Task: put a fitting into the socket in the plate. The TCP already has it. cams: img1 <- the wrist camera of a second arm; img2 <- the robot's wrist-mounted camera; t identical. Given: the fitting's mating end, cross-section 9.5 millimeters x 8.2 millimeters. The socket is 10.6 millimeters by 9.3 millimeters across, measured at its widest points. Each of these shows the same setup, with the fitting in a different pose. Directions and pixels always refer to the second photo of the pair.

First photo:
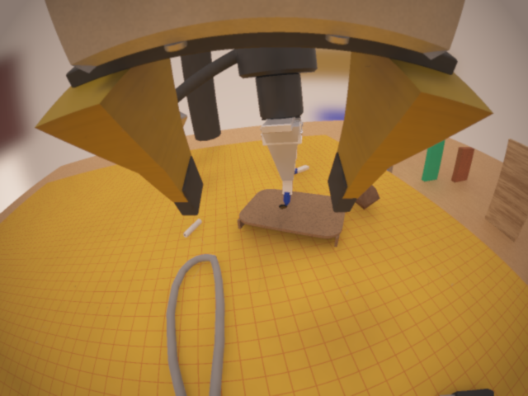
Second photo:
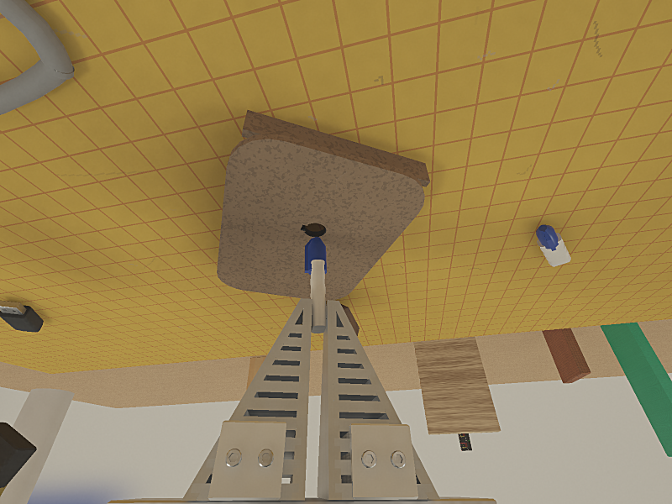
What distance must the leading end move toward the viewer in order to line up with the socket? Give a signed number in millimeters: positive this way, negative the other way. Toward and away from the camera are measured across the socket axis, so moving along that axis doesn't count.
3.9

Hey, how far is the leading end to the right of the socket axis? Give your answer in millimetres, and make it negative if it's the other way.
0.8

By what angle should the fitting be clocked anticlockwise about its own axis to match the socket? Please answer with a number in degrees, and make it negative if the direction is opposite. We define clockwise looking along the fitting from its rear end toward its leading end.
-12

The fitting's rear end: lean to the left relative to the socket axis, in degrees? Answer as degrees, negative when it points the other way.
-2

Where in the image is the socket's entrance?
(315, 230)

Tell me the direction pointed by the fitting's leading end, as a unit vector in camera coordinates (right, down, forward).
[-0.05, -0.86, 0.51]

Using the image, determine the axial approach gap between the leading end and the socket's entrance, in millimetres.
1.9

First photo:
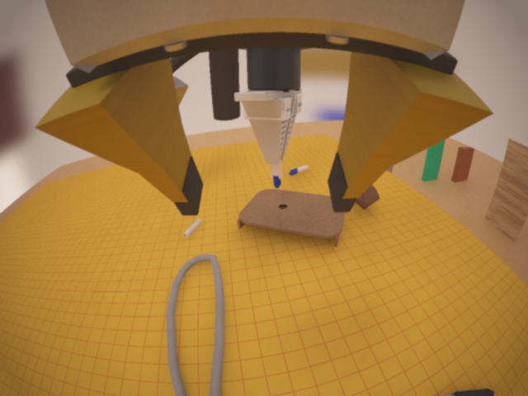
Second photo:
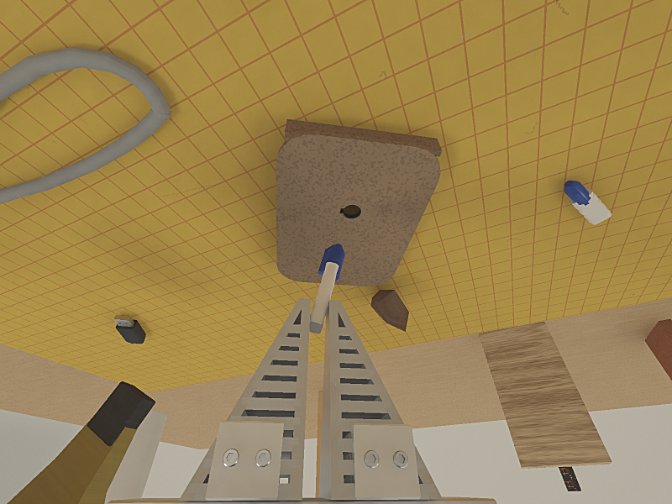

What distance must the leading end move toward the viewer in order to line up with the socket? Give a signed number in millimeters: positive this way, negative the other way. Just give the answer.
-4.1

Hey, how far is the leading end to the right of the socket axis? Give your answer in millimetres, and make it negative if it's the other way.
-7.3

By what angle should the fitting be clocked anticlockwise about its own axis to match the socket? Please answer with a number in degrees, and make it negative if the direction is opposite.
-1

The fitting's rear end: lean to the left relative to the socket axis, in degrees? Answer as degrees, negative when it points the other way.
14

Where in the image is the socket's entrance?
(351, 212)

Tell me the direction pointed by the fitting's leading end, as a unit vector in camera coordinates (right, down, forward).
[0.23, -0.76, 0.61]

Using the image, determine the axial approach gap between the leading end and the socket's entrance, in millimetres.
27.5

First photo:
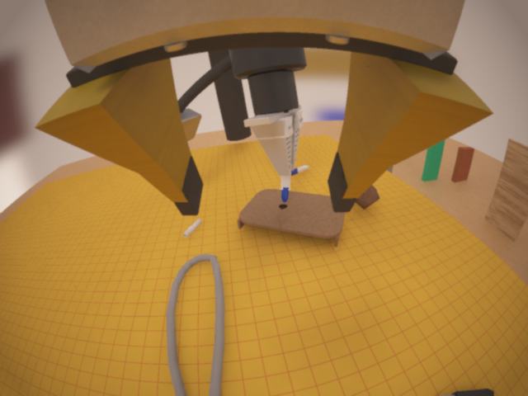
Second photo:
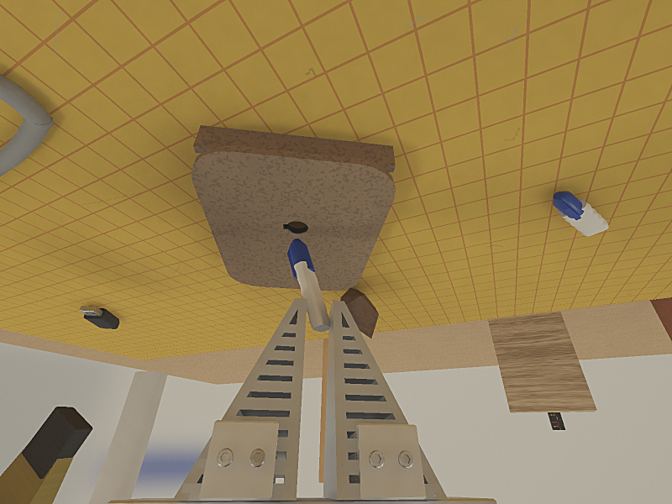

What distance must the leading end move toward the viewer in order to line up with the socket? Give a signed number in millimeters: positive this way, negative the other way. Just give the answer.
1.7

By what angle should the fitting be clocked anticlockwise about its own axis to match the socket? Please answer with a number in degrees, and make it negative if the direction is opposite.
-30

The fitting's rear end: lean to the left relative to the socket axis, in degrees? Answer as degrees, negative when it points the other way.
-18

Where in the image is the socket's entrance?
(297, 227)

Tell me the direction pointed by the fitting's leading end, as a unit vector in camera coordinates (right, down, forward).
[-0.30, -0.83, 0.46]

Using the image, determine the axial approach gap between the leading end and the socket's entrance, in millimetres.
6.0

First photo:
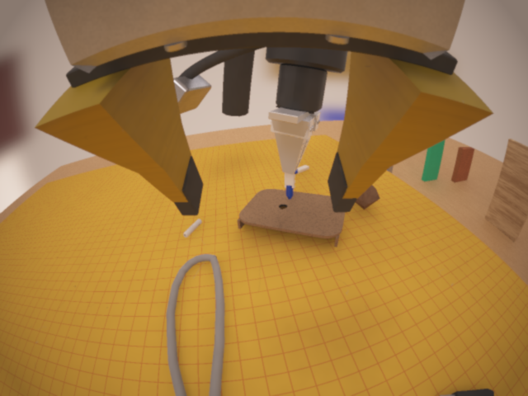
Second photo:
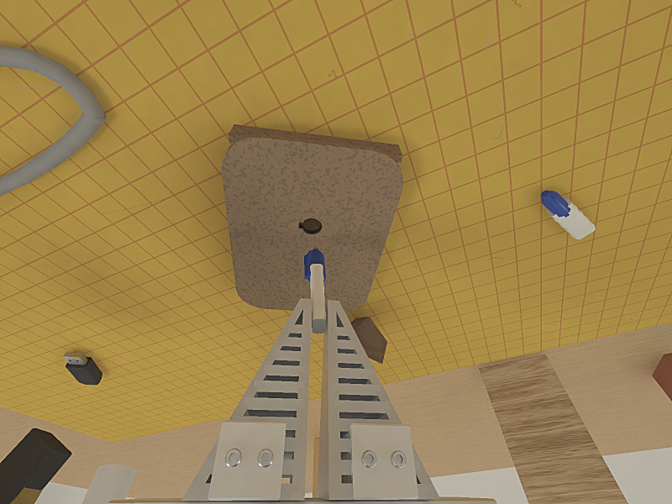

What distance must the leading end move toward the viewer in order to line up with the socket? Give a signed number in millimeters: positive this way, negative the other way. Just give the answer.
7.2

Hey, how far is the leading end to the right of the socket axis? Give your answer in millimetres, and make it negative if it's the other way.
2.3

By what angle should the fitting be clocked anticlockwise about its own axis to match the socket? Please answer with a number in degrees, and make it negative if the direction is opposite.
-5

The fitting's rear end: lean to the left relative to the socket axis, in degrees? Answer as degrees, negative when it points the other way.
-3

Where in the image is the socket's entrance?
(311, 226)

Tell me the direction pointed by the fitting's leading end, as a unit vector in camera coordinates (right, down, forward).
[-0.08, -0.69, 0.72]

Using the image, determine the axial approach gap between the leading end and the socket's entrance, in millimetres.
9.7
